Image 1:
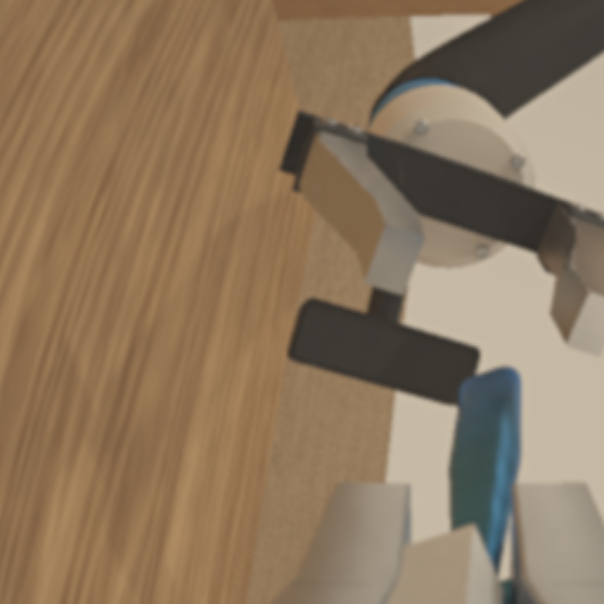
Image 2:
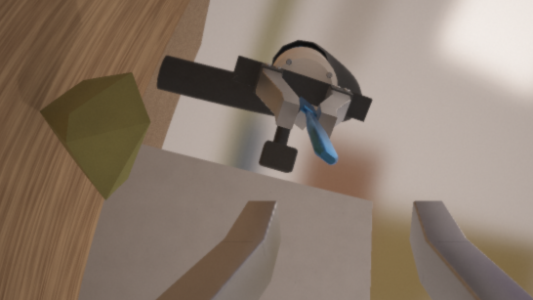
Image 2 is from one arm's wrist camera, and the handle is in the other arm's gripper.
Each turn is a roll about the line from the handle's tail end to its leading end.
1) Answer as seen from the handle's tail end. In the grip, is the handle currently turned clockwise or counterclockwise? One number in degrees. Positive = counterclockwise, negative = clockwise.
+22
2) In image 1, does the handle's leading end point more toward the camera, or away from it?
away
